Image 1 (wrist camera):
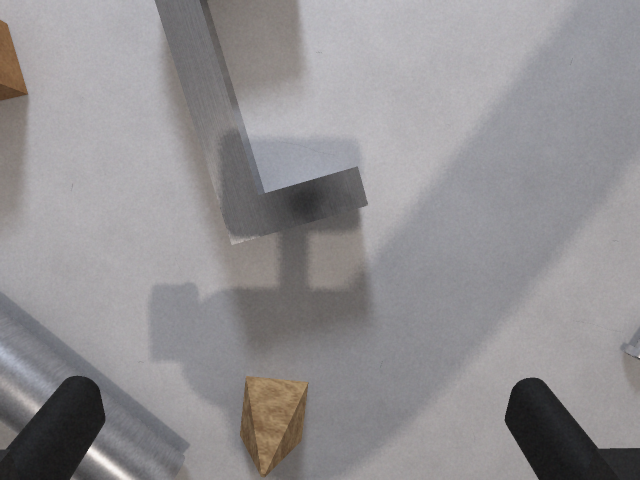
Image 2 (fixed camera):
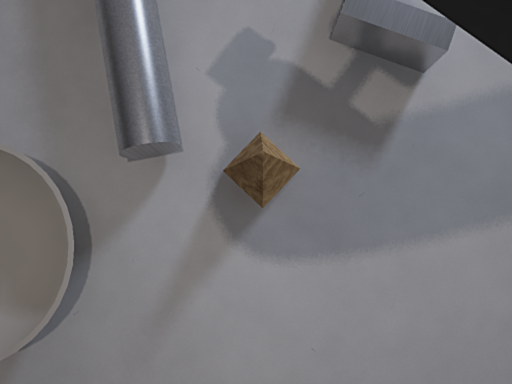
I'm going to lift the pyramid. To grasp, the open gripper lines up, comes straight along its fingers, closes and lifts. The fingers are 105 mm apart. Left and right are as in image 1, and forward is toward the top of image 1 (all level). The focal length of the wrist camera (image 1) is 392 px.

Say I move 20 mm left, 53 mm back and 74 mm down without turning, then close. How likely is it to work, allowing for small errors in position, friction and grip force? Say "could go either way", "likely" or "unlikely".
could go either way
